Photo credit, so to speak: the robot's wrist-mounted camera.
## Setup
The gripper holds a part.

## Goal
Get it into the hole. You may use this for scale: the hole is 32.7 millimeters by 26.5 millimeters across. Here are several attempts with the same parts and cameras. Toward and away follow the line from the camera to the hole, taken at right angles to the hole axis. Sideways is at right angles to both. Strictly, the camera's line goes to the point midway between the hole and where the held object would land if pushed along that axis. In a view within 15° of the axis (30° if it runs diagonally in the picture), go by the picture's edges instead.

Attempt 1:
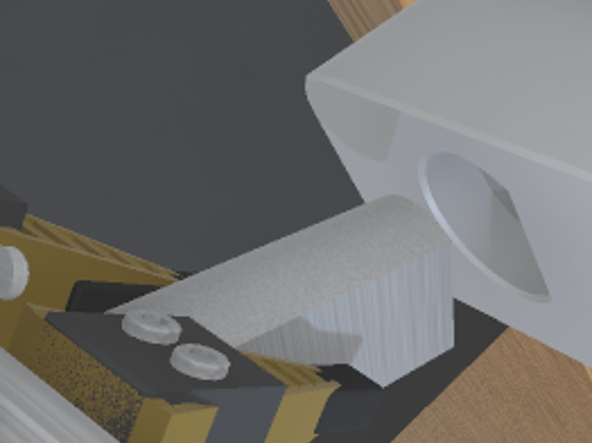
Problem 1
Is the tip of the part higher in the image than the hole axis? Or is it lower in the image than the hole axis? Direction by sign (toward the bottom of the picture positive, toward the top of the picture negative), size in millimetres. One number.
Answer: -2
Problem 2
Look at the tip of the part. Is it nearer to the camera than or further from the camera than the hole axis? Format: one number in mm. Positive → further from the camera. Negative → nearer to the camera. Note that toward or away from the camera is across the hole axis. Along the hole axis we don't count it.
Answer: -1
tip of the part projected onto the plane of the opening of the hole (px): (483, 219)

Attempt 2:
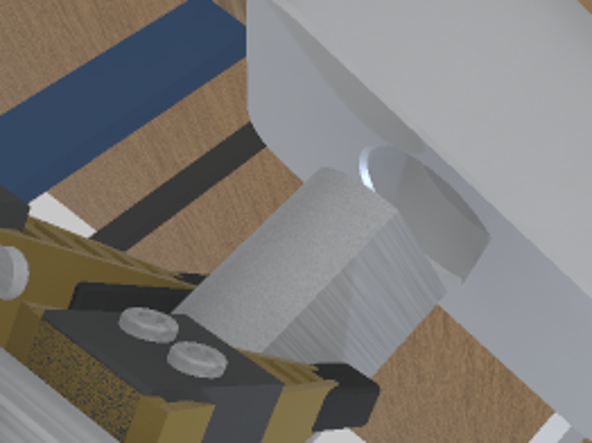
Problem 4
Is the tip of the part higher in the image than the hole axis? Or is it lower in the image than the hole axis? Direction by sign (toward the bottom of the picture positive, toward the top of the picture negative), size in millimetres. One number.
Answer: -3
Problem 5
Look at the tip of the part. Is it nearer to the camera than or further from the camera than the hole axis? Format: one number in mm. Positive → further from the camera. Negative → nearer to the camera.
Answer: -15
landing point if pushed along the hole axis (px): (443, 185)

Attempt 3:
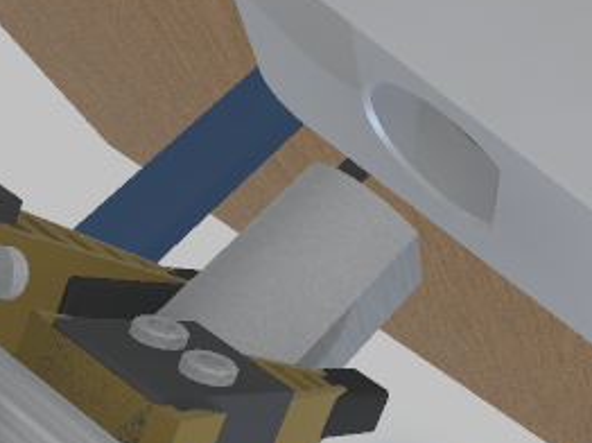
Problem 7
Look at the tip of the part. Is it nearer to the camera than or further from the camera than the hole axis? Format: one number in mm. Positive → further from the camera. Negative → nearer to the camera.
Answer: -1
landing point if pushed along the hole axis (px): (444, 162)

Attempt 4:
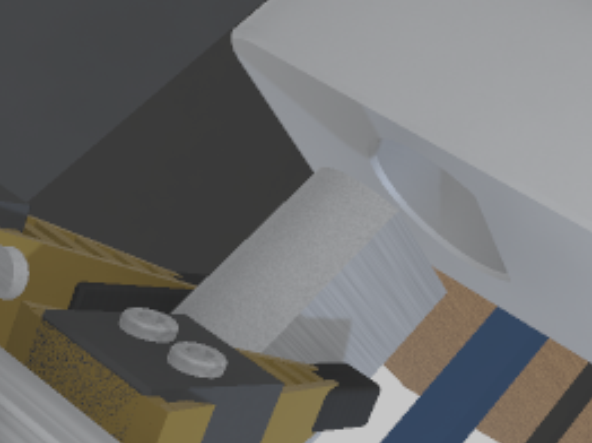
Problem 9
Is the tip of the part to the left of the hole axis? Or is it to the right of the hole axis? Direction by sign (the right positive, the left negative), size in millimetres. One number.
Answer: -5
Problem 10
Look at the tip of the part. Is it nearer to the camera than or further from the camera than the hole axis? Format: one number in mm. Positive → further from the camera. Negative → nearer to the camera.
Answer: -7
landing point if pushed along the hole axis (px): (433, 185)

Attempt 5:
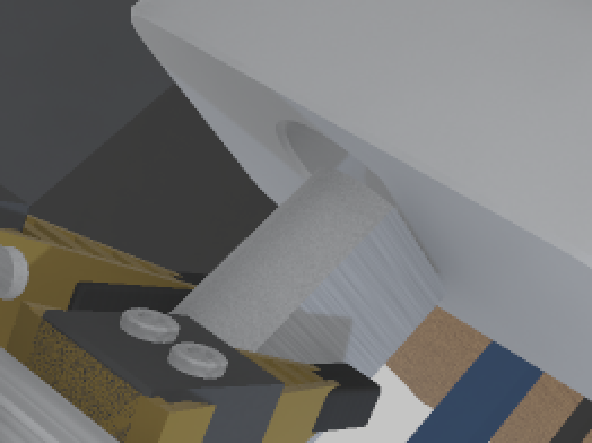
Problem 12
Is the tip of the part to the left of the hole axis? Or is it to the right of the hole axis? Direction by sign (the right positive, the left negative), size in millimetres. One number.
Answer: 6
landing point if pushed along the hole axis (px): (395, 225)

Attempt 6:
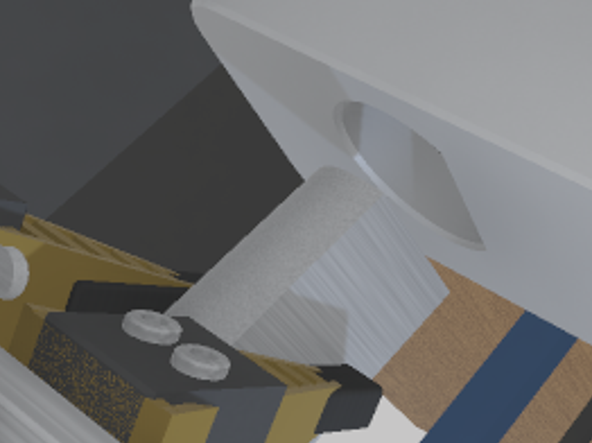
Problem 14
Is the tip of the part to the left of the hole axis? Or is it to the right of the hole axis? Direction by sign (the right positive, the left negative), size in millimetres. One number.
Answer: 2
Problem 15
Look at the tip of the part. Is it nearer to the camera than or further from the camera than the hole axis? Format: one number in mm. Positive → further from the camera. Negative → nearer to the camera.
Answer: -2
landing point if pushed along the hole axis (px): (429, 186)

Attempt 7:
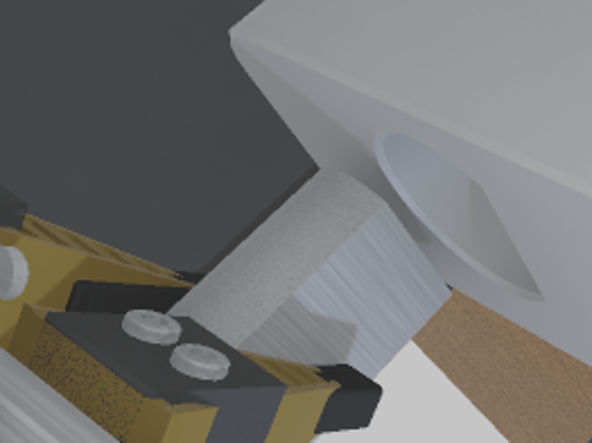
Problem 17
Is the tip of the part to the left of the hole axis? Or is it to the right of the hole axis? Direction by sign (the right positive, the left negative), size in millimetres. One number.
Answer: -7
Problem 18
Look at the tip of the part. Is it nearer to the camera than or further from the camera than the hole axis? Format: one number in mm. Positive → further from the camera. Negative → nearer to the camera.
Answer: 18
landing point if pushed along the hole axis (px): (410, 213)

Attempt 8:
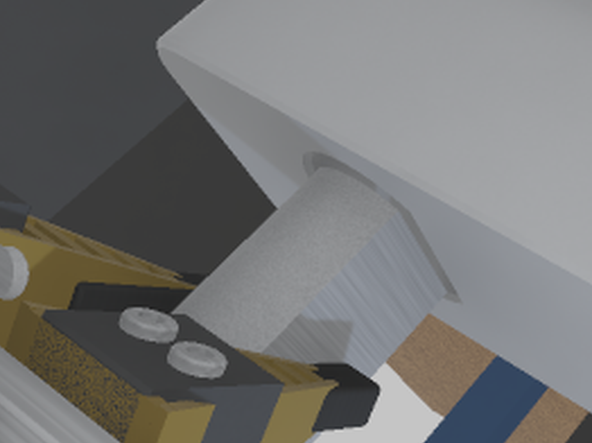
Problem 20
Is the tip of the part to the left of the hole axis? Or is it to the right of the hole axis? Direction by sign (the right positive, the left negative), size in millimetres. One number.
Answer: 0
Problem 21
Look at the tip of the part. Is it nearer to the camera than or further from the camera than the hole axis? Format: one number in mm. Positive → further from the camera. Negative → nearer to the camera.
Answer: 0
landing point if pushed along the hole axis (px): (389, 232)
